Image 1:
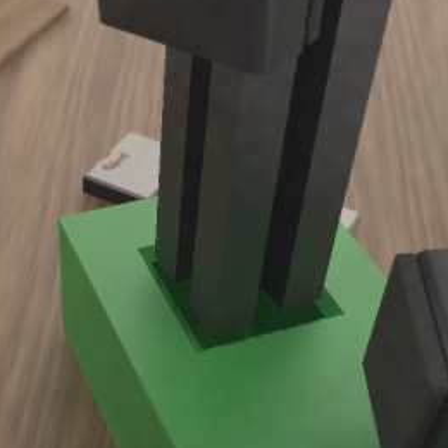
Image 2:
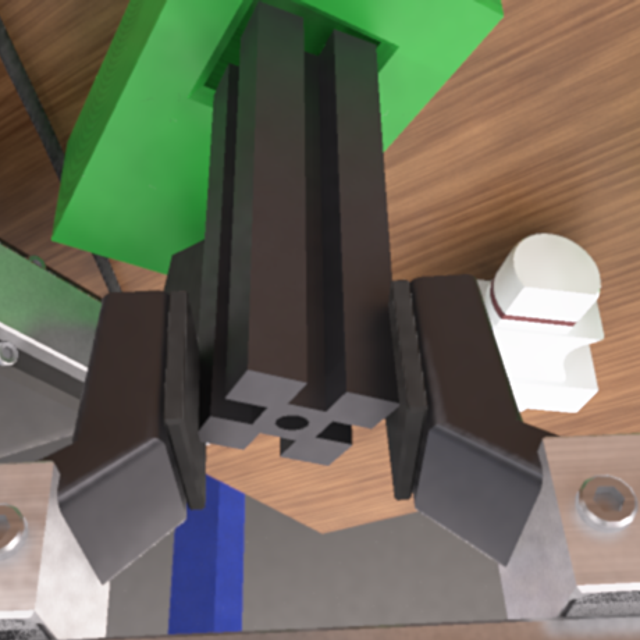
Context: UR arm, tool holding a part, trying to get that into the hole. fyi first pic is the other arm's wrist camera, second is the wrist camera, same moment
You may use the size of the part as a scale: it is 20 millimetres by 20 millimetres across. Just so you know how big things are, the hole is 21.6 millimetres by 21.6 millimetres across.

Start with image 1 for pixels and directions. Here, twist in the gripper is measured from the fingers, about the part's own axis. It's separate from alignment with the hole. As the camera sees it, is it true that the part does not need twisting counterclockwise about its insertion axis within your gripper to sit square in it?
No
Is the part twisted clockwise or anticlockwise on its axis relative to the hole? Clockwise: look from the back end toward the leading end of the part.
Anticlockwise
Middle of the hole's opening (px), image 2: (290, 73)
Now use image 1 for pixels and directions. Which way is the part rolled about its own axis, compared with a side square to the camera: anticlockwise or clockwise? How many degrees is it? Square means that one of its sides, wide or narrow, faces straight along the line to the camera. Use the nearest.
Anticlockwise, 35 deg
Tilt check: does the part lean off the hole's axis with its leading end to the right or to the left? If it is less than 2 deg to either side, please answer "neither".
neither
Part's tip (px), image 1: (236, 276)
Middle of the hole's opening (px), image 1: (237, 280)
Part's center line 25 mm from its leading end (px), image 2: (292, 187)
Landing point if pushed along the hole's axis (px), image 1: (235, 277)
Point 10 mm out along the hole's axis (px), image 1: (244, 233)
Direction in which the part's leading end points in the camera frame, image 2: [0.01, -0.87, 0.50]
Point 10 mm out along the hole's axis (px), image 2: (290, 117)
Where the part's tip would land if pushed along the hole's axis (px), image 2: (292, 70)
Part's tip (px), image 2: (292, 71)
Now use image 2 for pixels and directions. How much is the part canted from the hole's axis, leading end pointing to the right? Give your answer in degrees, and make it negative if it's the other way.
0
